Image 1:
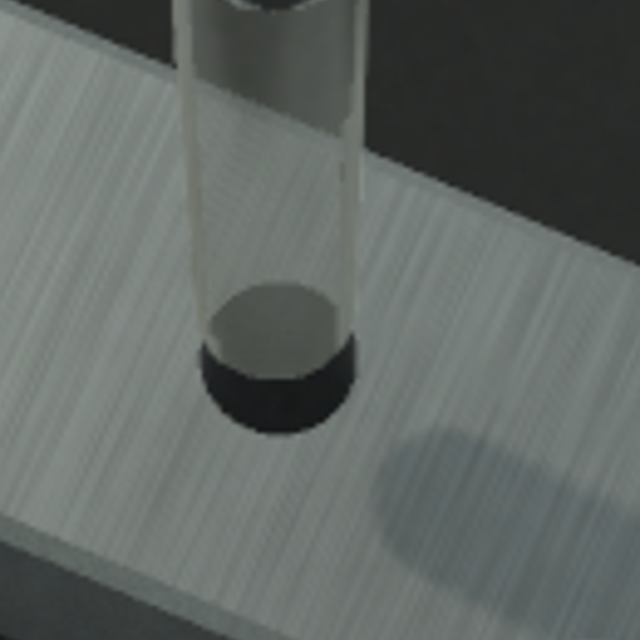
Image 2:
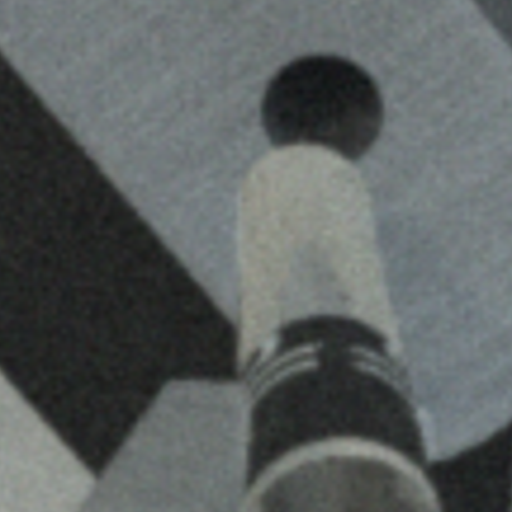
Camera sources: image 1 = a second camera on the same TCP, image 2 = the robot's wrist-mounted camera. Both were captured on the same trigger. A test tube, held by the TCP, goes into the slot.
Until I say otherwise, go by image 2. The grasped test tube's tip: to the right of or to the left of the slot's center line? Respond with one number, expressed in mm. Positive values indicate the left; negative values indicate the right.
0.6
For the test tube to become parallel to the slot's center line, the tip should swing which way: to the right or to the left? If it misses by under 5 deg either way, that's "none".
none
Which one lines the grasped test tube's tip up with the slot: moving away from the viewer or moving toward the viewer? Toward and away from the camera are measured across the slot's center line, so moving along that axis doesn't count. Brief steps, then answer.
Image 2: tip at [302, 203], slot at [322, 112]
Image 1: tip at [274, 310], slot at [279, 358]
Let g be the gap along the axis, d the offset away from image 2's camera, and s the offset to the right in image 2
s ≈ -0.6 mm
In image 2 it looks 7.0 mm out along the axis: 0.3 g + 0.95 d = 7.0
In image 1 it looks 2.8 mm out along the axis: 0.26 g - 0.92 d + 0.28 s = 2.8
Solving: g = 17.7 mm, d = 1.8 mm
So: toward
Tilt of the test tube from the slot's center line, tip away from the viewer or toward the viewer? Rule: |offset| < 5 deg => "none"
away
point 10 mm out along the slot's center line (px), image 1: [275, 316]
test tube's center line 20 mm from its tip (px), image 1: [272, 162]
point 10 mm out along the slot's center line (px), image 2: [317, 150]
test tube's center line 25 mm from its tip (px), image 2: [312, 294]
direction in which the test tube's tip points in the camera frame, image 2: [-0.16, -0.12, 0.98]
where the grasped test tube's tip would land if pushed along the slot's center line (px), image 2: [312, 131]
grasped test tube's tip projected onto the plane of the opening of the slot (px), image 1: [280, 386]
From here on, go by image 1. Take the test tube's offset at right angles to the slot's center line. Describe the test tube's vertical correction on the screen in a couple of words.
Move it up
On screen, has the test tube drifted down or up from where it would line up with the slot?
Down
